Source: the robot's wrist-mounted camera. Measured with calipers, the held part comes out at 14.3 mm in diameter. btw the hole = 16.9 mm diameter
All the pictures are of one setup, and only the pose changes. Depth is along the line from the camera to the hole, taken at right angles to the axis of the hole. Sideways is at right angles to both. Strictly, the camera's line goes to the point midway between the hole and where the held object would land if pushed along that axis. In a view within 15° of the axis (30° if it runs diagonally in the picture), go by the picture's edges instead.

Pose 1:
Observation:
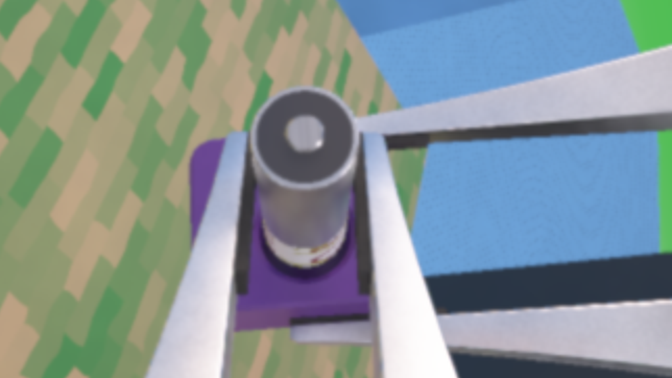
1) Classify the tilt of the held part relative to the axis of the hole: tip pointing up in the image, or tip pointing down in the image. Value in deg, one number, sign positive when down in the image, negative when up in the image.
0.0
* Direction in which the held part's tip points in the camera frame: [-0.02, 0.36, 0.93]

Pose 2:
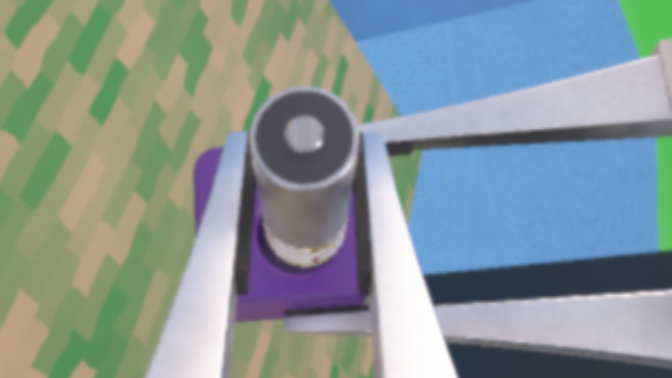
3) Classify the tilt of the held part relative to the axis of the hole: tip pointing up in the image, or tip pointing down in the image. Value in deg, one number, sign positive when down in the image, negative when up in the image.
-0.1
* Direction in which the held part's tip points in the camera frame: [-0.02, 0.36, 0.93]

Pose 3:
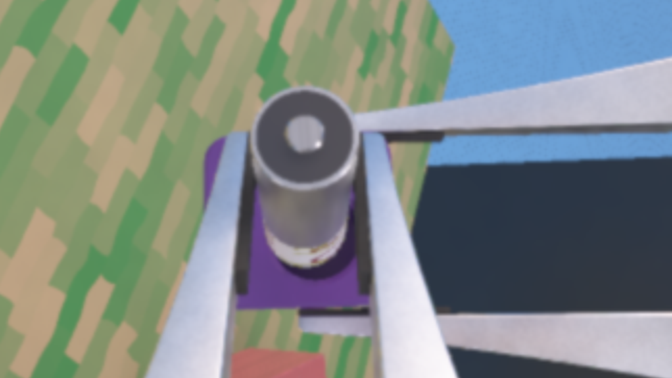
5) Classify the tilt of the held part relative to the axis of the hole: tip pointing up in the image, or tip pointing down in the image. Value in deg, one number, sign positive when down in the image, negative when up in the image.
8.6
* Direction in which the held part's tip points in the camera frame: [-0.02, 0.36, 0.93]

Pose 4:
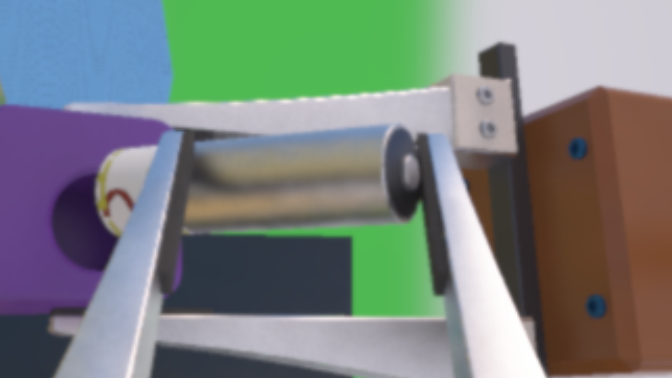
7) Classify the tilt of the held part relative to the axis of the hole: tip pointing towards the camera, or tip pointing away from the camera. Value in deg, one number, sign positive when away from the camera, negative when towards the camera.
-25.6
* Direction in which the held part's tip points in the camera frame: [-0.89, 0.10, 0.45]

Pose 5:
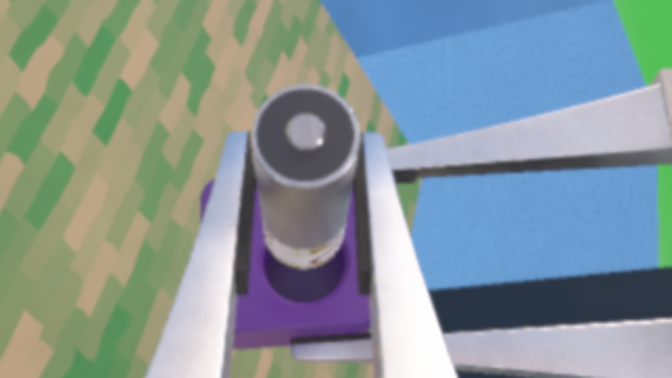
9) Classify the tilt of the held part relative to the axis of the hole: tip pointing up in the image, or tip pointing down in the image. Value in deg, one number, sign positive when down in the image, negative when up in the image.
0.0
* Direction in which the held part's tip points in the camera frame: [-0.02, 0.37, 0.93]

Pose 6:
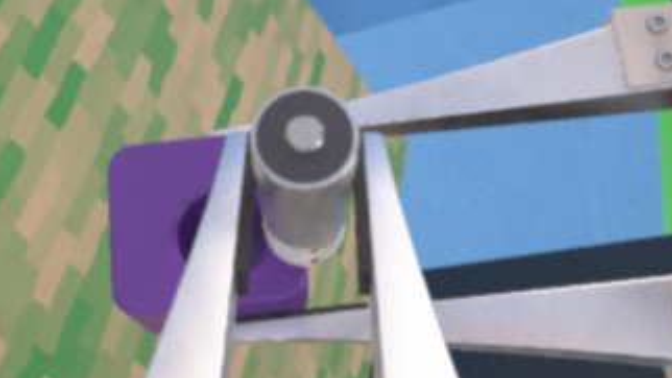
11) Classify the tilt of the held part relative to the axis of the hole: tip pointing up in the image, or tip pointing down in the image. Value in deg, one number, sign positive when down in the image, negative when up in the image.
0.0
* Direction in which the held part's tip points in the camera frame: [-0.02, 0.36, 0.93]

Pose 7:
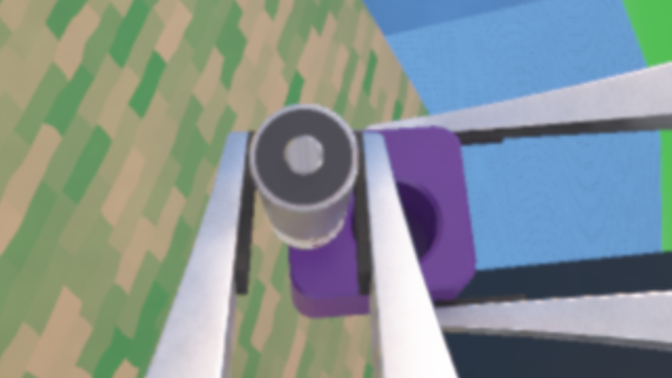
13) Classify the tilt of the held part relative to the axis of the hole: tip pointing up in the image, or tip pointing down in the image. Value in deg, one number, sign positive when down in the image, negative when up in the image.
-6.8
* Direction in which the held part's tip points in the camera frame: [-0.01, 0.25, 0.97]

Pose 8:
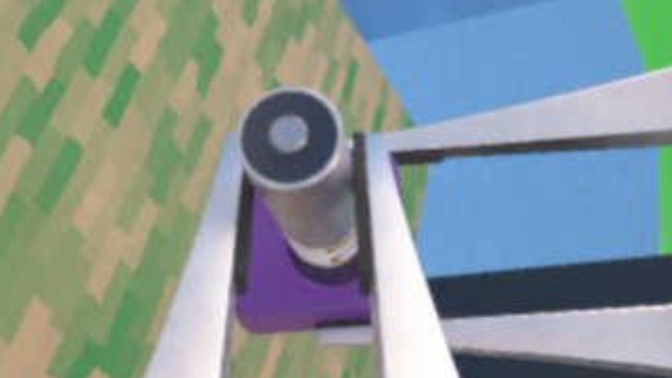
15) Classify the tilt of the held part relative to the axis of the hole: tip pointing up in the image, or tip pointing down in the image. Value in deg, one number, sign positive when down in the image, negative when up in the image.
0.0
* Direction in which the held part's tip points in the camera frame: [0.10, 0.36, 0.93]
